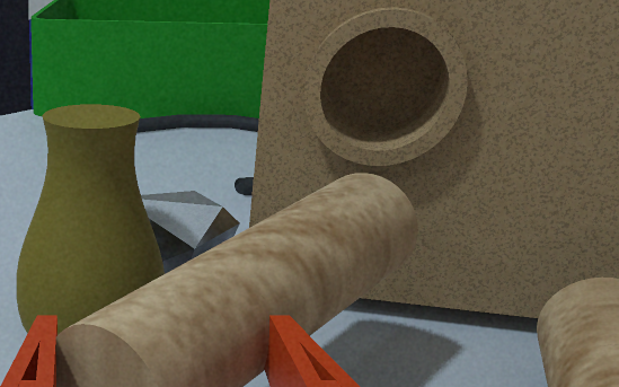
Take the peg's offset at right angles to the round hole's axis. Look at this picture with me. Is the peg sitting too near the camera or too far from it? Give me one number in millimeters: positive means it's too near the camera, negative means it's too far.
-29.3 mm

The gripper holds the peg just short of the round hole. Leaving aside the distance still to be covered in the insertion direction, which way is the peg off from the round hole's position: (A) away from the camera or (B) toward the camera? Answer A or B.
A

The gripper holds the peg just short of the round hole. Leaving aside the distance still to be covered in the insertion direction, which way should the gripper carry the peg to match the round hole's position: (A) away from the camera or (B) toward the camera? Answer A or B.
B

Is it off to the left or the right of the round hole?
left

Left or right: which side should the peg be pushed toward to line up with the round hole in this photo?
right

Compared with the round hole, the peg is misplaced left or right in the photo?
Left

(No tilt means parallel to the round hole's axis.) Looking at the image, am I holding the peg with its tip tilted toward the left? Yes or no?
No
